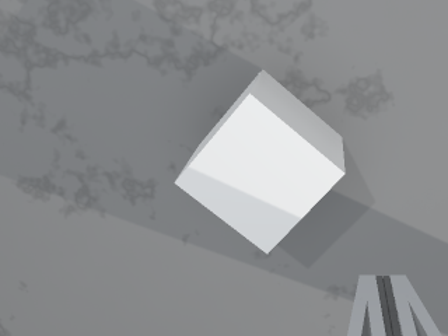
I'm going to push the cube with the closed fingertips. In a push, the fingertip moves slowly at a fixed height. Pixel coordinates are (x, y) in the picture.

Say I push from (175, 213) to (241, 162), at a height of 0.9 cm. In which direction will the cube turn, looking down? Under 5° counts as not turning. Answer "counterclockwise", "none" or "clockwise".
none
